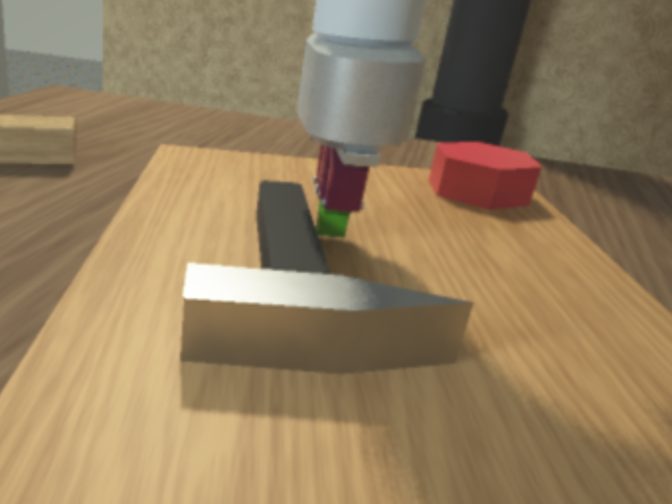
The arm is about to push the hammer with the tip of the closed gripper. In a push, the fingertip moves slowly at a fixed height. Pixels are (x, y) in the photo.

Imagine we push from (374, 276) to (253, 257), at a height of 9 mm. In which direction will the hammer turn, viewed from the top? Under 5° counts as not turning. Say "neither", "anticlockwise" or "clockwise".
anticlockwise

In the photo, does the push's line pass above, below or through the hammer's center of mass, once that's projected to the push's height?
Above it

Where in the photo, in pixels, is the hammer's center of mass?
(295, 312)
